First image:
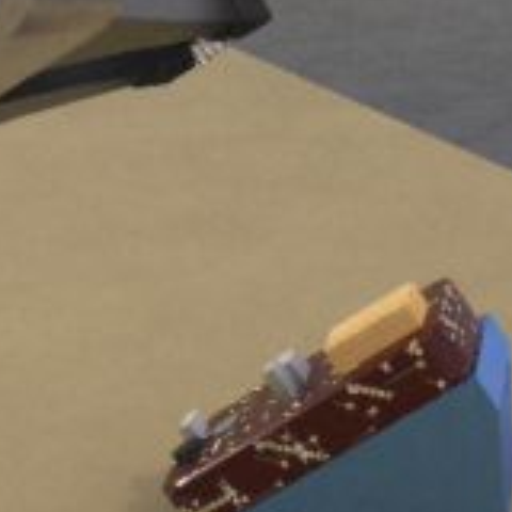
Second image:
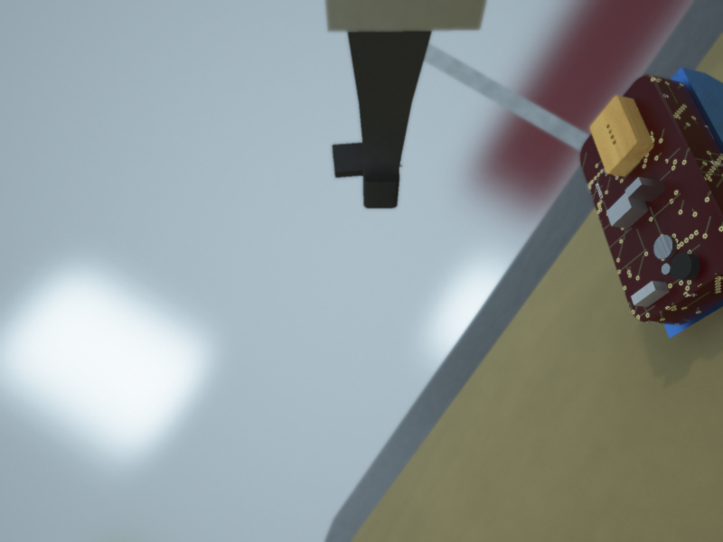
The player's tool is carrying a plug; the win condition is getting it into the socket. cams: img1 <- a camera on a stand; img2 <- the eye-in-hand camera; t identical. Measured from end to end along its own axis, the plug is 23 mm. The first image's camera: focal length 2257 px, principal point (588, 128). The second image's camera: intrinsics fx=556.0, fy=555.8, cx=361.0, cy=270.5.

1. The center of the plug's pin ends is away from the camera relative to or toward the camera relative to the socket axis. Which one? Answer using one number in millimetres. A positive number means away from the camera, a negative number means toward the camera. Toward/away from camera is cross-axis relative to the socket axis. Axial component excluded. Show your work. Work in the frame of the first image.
The first image: leading end at (215, 57), socket at (367, 315)
The second image: leading end at (400, 156), socket at (610, 134)
Let g be the gap along the axis, d the offset away from the first image's camera, and s the offset to the right in the first image
s ≈ 4.7 mm
In the first image it looks 70.4 mm out along the axis: 0.98 g + 0.22 d = 70.4
In the second image it looks 20.4 mm across the axis (down is positive): 0.93 d - 0.36 s = 20.4
Solving: g = 66.5 mm, d = 23.8 mm
So: 23.8
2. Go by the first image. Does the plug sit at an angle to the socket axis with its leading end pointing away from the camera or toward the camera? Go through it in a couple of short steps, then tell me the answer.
If it were straight, the plug would be seen about 85° from end-on
It's seen about 101° from end-on
Its tail end leans 101 - 85 = 16° away from the camera, so its leading end points toward the camera
So: Toward
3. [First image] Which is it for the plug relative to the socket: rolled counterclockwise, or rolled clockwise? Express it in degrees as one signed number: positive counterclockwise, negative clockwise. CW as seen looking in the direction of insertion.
-9
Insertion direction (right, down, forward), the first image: [0.53, 0.82, 0.20]
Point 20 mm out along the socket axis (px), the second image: (559, 123)
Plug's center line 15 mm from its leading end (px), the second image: (356, 159)
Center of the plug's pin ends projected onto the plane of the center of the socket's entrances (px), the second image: (571, 185)
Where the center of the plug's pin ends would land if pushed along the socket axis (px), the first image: (372, 286)
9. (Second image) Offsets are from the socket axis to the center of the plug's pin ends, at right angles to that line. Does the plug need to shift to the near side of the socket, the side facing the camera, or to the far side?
near
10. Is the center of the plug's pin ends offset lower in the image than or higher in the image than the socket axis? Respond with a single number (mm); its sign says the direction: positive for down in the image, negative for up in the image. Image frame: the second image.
19.6
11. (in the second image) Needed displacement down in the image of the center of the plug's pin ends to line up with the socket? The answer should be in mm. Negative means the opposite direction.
-19.6
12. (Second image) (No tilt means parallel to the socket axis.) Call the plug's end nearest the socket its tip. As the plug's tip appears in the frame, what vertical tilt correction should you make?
Tip tilted down
